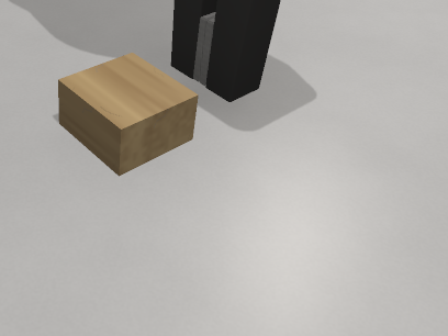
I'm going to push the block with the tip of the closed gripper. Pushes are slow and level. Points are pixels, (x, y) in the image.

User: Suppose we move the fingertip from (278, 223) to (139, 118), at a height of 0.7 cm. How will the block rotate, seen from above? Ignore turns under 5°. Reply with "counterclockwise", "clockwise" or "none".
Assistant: none
